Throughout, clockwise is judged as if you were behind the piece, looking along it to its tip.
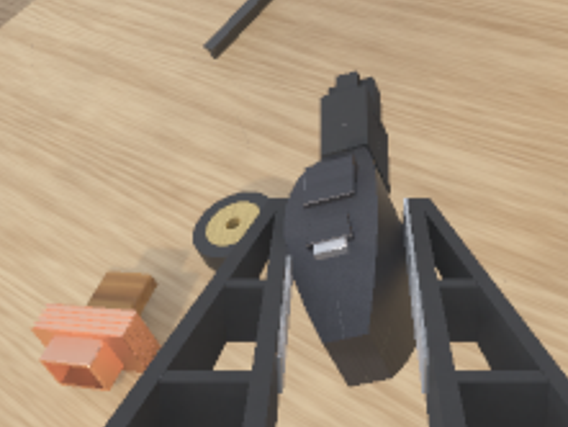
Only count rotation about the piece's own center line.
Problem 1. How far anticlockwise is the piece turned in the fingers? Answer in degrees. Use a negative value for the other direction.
19
